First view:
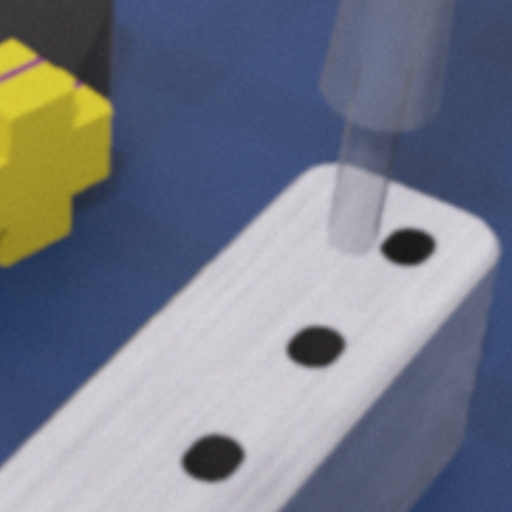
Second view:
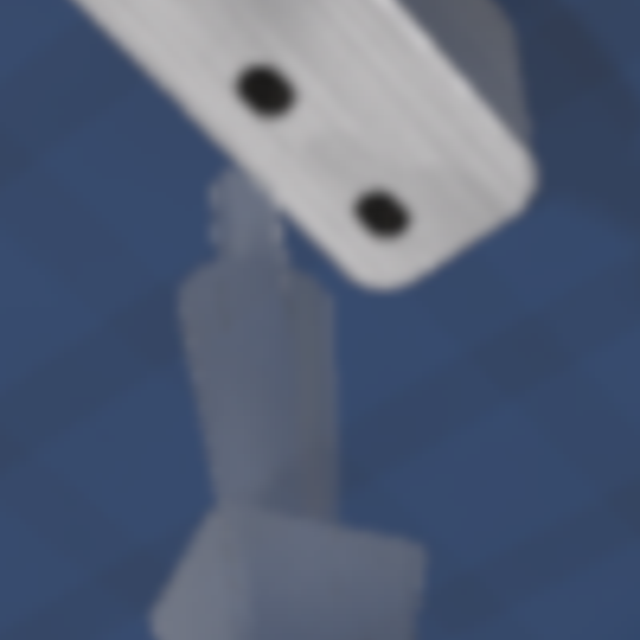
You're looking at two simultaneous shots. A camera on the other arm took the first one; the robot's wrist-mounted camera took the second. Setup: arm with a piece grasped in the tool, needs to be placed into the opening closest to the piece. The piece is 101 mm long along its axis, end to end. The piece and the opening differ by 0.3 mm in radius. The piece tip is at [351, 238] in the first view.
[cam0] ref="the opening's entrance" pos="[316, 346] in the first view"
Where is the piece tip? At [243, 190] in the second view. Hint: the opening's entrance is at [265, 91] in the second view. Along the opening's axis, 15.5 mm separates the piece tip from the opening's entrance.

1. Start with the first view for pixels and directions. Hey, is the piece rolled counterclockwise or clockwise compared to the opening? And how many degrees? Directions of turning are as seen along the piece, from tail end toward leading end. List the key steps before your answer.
Across its leading end, its midline runs from [325, 234] to [376, 241]
Matched to the opening, that would run from [329, 228] to [373, 247]
So it's rolled about 28° counterclockwise
=> 28 degrees counterclockwise

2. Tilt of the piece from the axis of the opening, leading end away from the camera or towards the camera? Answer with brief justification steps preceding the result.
If it were straight, the piece would be seen about 51° from end-on
It's seen about 58° from end-on
Its tail end leans 58 - 51 = 7° away from the camera, so its leading end points towards the camera
=> Towards

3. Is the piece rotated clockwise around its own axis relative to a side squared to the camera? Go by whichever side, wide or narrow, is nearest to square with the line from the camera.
No

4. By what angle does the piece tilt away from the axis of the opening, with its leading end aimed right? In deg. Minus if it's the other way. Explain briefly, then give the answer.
Leading end at [351, 238]
20 mm back along its center line: [387, 53]
If it were straight, that would be at [375, 65]
The difference has a component of 11.2 px right
At about 11.36 px/mm, that's 11.2 / 11.36 = 1.0 mm
Its tail end leans asin(1.0 / 20) = 3° that way, so its leading end points left
=> -3

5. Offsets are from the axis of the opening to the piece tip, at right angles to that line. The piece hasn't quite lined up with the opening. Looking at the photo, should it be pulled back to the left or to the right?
It should be pulled back to the left.

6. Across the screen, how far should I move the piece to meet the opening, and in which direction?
1.9 mm to the left

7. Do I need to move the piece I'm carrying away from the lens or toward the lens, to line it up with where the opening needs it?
I need to move it away from the lens.

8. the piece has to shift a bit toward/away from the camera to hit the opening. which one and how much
away, 1.3 mm

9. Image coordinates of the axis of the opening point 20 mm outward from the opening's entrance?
[336, 189]

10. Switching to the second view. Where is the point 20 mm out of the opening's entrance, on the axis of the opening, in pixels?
[264, 207]

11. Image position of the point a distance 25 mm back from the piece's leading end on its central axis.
[263, 375]

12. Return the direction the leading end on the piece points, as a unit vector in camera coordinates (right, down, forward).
[-0.08, -0.78, 0.62]

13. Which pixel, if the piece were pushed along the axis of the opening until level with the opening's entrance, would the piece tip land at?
[245, 101]

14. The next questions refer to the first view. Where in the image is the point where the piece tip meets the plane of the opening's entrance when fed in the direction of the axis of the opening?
[334, 358]

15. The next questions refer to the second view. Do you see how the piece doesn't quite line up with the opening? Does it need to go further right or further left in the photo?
It needs to go further right.
